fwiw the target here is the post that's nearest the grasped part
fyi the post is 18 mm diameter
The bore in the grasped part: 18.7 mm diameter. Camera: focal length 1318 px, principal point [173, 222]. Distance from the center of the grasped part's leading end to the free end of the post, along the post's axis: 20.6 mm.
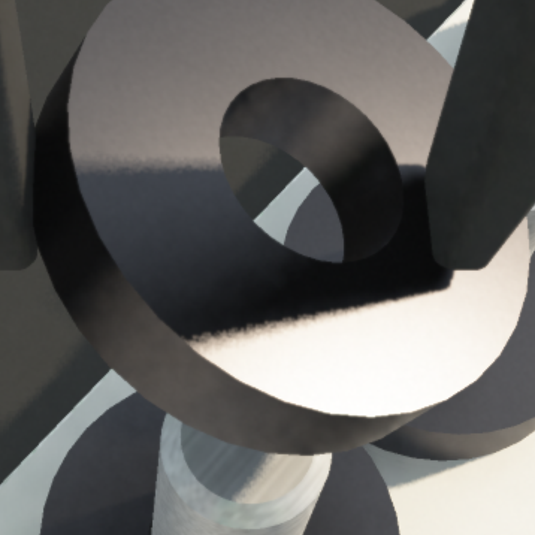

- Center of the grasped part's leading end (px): [258, 221]
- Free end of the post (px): [247, 438]
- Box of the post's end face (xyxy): [180, 375, 315, 503]
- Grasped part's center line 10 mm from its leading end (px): [310, 170]
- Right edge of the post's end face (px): [314, 453]
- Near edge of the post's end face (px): [234, 501]
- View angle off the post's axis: 21 deg
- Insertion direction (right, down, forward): [-0.04, 0.50, 0.87]
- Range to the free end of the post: 13.8 cm
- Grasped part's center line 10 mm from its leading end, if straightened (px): [269, 164]
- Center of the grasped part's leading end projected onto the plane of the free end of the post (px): [239, 316]
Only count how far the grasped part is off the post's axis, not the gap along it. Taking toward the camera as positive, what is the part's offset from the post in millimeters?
-13.4 mm
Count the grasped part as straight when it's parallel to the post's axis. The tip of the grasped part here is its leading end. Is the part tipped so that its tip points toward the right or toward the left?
Its tip points toward the left.
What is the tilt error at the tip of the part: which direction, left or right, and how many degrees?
Left, 21°
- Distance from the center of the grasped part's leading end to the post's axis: 1.39 cm
